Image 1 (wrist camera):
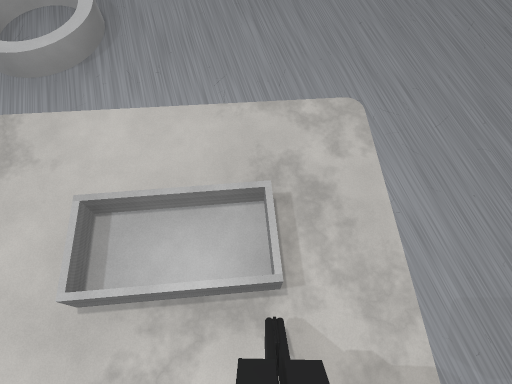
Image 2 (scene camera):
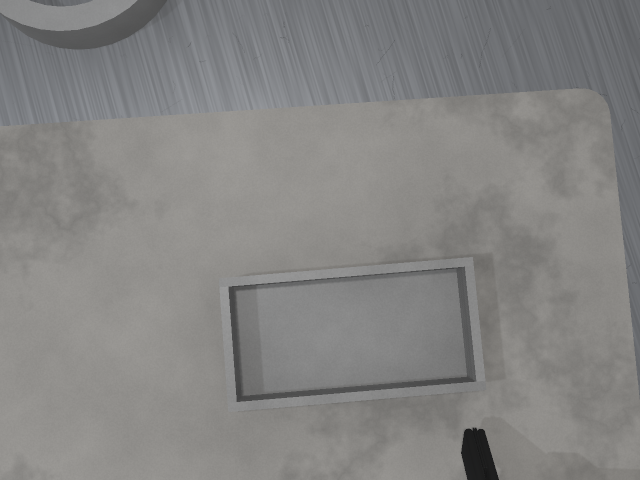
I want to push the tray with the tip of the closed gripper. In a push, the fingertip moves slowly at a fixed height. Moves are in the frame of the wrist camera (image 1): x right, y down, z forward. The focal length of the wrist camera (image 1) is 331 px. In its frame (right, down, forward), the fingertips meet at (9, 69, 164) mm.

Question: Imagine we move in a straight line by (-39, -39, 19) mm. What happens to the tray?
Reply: It slides, and turns counterclockwise by about 20° (seen from above).

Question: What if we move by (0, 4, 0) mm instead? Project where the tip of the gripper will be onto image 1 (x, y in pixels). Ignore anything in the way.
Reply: (274, 340)

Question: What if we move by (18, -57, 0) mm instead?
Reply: (310, 216)

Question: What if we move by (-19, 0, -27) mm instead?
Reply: (232, 359)

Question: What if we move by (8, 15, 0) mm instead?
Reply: (290, 361)
